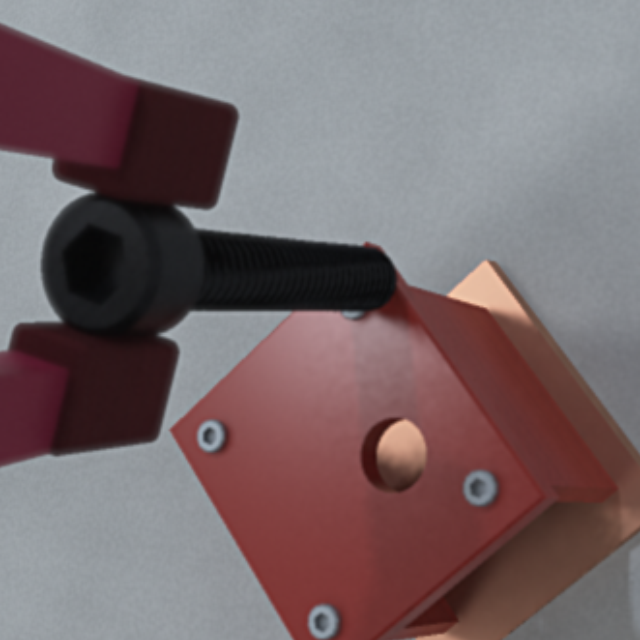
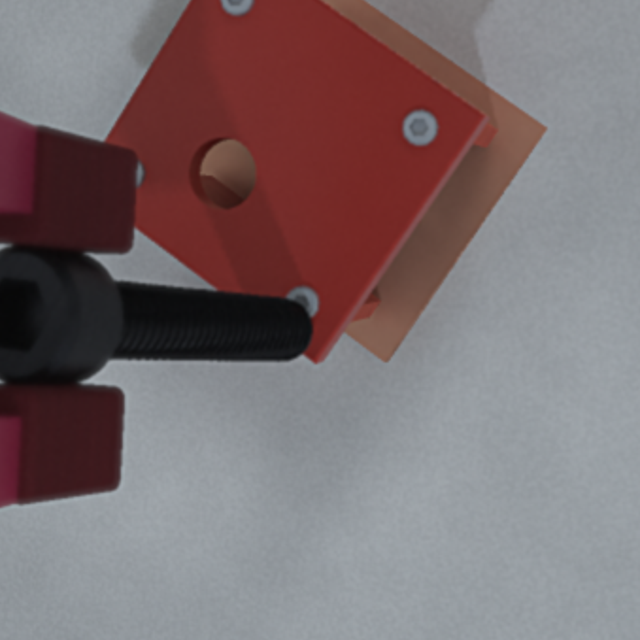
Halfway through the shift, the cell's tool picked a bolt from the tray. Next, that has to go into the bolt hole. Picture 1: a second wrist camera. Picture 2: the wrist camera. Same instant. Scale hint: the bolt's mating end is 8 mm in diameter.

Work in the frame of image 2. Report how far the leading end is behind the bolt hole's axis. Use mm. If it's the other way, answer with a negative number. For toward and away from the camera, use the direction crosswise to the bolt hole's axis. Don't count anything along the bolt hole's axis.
-7.5
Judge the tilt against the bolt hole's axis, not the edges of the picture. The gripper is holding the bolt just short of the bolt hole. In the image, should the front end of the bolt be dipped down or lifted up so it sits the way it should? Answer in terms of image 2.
up
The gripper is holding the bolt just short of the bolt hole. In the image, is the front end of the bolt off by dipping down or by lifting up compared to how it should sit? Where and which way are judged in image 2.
down
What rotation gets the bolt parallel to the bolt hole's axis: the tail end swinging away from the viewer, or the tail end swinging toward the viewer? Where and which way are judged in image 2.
toward
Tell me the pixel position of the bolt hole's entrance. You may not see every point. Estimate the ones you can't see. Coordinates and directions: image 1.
[393, 455]
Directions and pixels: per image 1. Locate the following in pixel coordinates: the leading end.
[368, 279]
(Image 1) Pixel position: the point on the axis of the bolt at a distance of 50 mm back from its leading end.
[129, 266]
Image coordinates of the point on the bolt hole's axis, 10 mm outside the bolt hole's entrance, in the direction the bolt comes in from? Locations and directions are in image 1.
[349, 451]
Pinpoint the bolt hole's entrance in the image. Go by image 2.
[222, 173]
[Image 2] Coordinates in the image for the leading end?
[285, 329]
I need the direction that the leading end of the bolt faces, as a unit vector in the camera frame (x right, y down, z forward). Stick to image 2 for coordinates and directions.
[0.38, 0.01, 0.92]
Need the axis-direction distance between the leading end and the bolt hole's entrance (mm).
1.8 mm
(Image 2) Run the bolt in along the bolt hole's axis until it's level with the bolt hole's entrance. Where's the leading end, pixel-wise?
[290, 328]
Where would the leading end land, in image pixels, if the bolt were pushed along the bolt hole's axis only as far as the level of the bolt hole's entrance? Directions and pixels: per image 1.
[376, 281]
